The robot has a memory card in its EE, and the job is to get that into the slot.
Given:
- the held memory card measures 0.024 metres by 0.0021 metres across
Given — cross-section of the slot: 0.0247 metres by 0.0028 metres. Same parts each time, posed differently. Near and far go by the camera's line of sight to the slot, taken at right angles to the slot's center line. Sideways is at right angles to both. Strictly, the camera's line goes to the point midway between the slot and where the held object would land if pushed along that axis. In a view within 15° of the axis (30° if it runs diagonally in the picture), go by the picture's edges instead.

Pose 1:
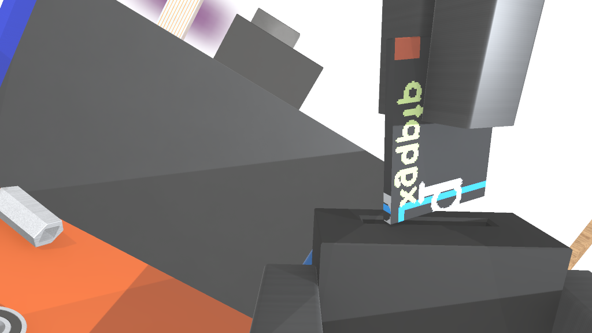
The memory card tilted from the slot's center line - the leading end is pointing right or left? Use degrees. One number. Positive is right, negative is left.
3

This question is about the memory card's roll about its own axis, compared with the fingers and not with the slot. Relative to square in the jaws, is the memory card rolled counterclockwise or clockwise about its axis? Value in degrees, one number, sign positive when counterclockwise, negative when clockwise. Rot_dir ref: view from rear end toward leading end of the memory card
0

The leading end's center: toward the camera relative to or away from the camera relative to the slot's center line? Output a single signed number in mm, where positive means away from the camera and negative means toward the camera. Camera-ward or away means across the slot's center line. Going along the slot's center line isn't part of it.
2.8

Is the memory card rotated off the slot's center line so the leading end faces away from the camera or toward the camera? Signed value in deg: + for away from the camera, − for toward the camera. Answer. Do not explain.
6
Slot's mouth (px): [427, 220]

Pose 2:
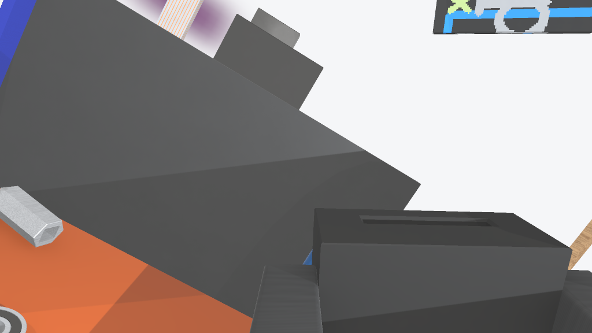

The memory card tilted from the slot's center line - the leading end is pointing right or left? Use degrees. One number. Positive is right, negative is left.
0

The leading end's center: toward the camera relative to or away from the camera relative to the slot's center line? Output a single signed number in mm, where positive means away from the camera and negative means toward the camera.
5.2
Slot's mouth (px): [427, 220]

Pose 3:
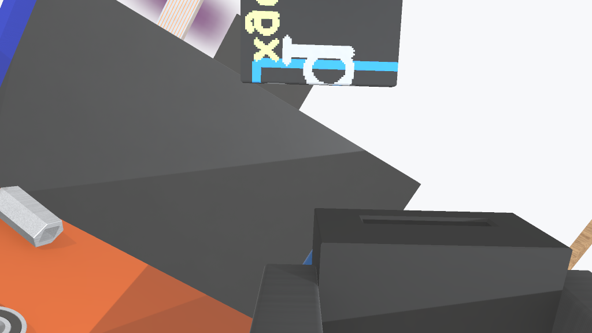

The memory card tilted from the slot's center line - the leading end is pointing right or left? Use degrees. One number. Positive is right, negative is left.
2

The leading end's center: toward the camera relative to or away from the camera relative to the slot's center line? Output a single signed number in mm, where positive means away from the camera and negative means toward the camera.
-11.7

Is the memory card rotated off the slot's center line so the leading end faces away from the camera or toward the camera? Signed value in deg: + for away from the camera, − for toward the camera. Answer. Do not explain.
-5
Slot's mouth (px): [427, 220]

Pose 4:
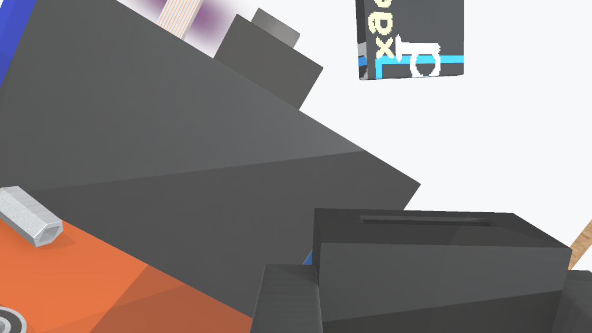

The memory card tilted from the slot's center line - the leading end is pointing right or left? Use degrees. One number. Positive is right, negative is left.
8

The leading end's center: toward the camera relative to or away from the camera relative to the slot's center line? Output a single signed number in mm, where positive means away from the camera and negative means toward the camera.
0.3

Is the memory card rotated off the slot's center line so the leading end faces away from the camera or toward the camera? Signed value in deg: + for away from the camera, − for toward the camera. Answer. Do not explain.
-2
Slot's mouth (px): [427, 220]

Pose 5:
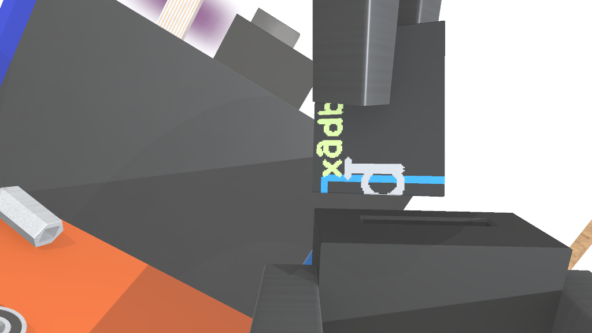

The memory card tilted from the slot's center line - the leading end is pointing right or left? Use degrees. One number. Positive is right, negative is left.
6

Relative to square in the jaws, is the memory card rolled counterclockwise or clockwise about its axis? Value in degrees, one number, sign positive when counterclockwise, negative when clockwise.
24

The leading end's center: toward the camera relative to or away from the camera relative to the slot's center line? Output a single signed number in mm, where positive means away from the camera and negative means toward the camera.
-3.6

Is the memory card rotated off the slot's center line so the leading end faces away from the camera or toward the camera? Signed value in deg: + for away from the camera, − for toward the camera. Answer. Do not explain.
-18
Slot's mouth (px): [427, 220]

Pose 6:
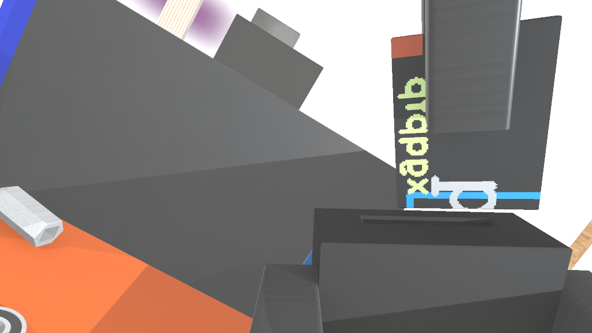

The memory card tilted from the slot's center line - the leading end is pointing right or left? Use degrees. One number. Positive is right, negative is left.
6

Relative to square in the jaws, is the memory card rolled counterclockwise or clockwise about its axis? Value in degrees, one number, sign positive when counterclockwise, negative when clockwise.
0

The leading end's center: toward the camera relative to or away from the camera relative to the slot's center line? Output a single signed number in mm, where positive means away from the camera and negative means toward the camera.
2.7

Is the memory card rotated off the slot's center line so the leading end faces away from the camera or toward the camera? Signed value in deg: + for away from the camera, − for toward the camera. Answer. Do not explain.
10
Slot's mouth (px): [427, 220]

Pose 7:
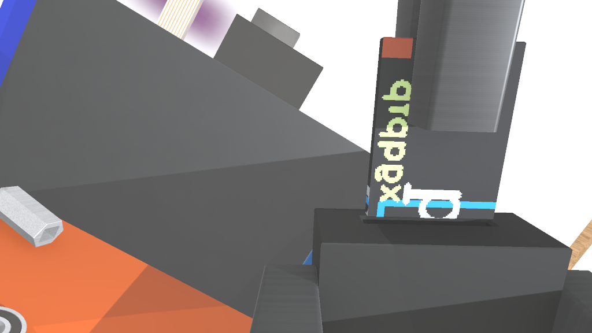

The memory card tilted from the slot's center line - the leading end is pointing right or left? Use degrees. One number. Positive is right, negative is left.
0

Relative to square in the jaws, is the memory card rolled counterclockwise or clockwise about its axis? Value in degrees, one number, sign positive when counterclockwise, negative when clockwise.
0

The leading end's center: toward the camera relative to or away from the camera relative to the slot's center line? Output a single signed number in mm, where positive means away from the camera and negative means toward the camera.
0.0

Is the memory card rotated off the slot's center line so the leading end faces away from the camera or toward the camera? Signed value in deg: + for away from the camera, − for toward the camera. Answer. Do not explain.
0
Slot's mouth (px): [427, 220]

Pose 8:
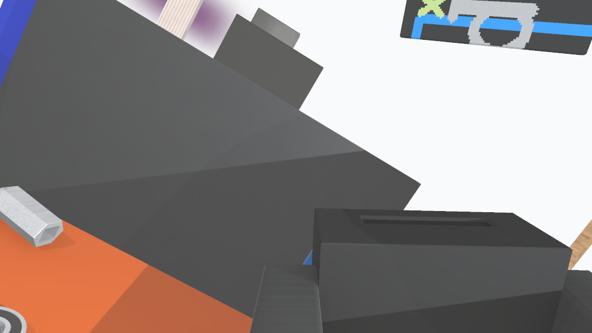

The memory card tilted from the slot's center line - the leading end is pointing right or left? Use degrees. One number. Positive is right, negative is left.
-6

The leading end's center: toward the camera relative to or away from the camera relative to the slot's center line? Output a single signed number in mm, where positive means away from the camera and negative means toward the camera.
-7.4

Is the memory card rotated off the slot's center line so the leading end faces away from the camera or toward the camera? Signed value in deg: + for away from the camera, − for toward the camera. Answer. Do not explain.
5
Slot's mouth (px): [427, 220]
